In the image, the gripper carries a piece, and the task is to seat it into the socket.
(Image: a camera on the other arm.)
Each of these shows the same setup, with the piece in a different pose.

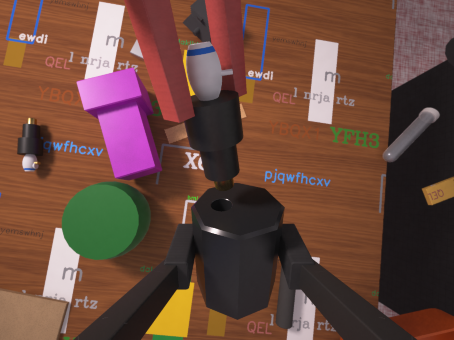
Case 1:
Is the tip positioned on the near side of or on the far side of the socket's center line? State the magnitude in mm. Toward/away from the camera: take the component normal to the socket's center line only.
0 mm

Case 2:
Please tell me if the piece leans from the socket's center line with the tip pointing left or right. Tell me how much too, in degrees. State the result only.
right, 8 deg

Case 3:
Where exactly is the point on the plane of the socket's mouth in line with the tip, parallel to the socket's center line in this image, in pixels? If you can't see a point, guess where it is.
[224, 204]

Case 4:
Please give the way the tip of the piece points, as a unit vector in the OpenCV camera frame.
[0.14, 0.85, 0.50]

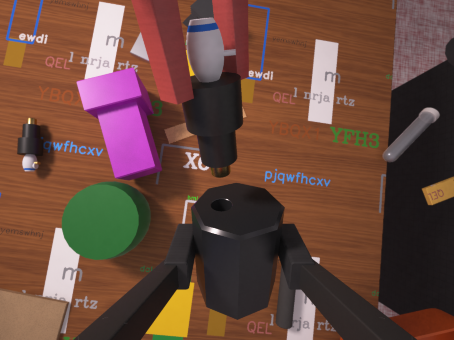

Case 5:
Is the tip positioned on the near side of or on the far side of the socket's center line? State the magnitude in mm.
far side, 1 mm

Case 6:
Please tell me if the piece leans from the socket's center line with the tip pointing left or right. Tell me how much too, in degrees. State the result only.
right, 5 deg

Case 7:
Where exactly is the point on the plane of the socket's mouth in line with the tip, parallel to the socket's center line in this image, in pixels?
[221, 203]

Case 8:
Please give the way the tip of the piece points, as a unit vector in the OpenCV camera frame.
[0.09, 0.83, 0.55]

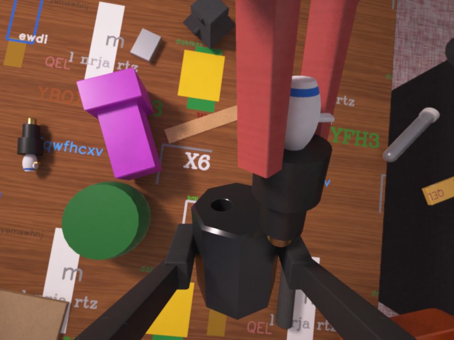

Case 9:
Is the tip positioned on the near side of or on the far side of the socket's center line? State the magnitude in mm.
near side, 21 mm

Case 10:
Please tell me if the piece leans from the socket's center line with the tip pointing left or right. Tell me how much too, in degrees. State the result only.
right, 1 deg

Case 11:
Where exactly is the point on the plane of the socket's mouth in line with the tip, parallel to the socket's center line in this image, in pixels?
[278, 242]

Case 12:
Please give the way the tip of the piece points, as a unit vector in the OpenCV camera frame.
[0.02, 0.84, 0.54]

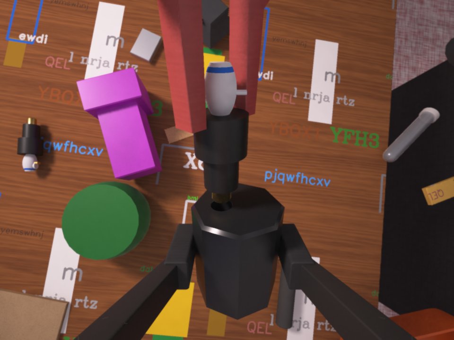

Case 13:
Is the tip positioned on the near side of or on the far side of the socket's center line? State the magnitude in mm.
0 mm

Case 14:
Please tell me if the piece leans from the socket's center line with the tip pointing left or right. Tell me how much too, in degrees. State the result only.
0 deg

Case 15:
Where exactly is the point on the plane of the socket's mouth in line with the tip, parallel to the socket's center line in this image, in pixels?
[221, 204]

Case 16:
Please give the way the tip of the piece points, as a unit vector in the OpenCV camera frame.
[0.00, 0.89, 0.46]

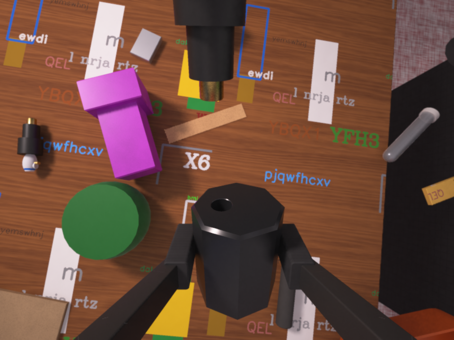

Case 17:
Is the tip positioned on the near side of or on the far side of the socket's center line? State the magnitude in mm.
near side, 3 mm

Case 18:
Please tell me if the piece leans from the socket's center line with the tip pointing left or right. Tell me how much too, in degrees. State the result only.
left, 1 deg

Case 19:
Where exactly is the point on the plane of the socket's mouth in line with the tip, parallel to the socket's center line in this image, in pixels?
[214, 209]

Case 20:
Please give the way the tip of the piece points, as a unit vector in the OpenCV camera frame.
[-0.01, 0.86, 0.52]

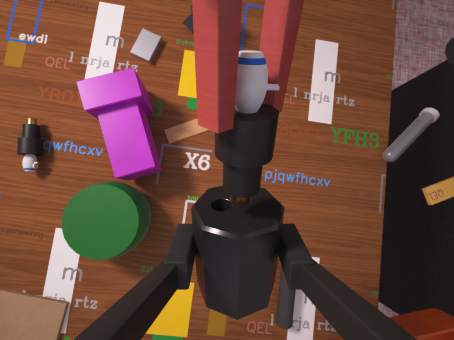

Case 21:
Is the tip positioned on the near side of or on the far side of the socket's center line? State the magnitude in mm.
near side, 7 mm

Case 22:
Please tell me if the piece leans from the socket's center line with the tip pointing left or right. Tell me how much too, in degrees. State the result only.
left, 2 deg

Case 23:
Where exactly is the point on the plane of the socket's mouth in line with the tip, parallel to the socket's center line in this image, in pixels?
[239, 214]

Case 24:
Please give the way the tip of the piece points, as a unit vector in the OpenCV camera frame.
[-0.03, 0.85, 0.52]

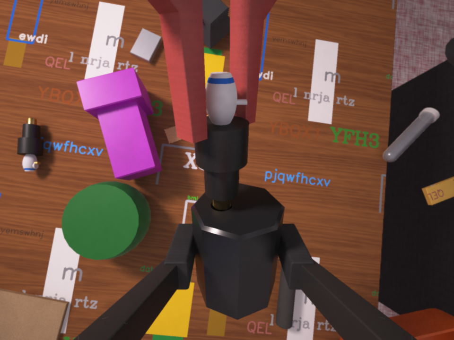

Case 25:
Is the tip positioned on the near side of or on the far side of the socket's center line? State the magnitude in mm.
0 mm

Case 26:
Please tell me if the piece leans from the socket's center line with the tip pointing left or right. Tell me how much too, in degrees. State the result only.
0 deg

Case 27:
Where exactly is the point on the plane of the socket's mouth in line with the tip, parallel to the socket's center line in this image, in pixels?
[222, 204]

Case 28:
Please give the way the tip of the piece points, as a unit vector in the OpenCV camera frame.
[0.00, 0.89, 0.46]

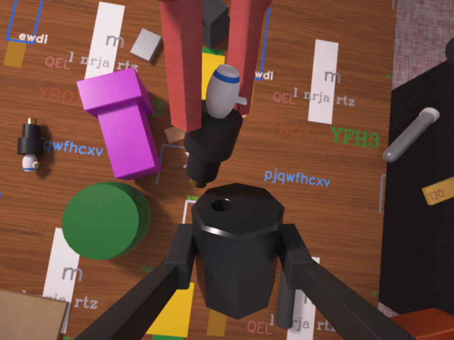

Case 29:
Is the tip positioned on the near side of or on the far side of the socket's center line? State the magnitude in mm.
far side, 12 mm

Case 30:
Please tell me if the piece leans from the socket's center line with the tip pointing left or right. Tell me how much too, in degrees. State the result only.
left, 14 deg

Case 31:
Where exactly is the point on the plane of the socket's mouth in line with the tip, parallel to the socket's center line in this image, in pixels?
[199, 190]

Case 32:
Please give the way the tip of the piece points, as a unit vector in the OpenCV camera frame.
[-0.26, 0.73, 0.63]
